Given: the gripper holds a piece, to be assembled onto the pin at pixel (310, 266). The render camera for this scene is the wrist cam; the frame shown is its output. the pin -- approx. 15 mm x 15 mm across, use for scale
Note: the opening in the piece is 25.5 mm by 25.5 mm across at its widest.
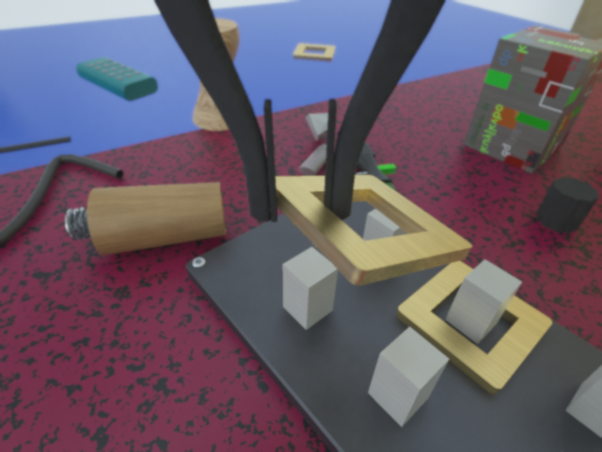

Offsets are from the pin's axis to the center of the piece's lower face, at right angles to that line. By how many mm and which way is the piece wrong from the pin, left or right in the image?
15.6 mm right
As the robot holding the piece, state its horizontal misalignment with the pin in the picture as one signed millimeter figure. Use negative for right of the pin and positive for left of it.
-15.6 mm
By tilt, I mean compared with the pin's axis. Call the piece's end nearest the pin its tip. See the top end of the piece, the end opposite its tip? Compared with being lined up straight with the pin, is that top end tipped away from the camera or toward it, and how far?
Away from the camera, 13 degrees.
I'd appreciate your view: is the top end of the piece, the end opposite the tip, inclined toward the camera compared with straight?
No
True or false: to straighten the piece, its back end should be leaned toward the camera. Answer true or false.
true
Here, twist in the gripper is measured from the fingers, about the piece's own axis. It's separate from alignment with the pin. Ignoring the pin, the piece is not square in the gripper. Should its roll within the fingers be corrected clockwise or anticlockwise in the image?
Clockwise
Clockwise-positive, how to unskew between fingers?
+33°
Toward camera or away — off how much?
11.9 mm toward the camera.
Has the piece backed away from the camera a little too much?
No
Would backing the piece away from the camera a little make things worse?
No
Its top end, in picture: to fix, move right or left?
left
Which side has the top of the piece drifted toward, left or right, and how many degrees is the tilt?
Right, 11°
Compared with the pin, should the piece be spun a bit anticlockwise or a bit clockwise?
anticlockwise
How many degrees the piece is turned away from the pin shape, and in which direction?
9° clockwise
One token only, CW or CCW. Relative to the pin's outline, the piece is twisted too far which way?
CW
